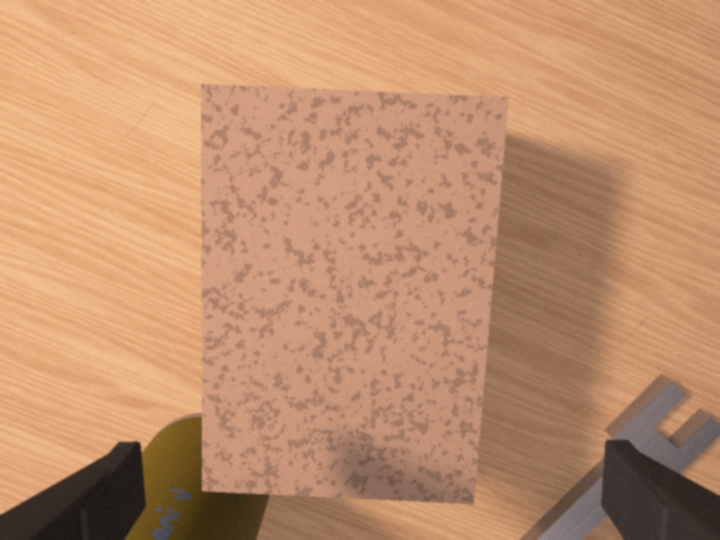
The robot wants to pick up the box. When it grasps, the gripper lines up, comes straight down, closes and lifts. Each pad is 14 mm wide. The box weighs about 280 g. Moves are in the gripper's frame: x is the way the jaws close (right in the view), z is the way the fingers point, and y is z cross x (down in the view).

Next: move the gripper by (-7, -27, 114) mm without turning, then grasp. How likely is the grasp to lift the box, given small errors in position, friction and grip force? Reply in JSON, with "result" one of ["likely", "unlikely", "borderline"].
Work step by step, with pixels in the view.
Open fingertips: (226, 273) and (482, 270)
Their height above the table: 33 mm
Way in: clear.
The fingers overlap it by 54 mm from their tips.
Width at the pads: 95 mm
Once gripped, the pads press on it head-on.
Weight: about 280 g
Center of mass: (349, 281), 3 mm horizontally from the middle of where it's gripped
The pads can hold that.
Answer: {"result": "likely"}
